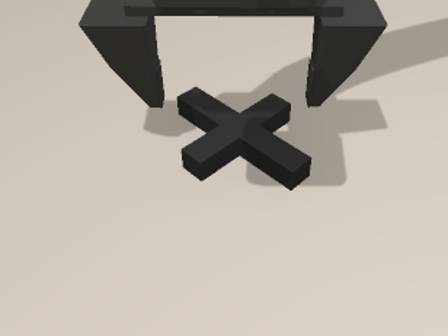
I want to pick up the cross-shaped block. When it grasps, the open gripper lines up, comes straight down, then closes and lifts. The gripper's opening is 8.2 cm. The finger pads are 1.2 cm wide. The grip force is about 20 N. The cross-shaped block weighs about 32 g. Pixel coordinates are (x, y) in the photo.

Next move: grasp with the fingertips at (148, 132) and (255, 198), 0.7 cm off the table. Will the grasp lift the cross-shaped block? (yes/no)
yes
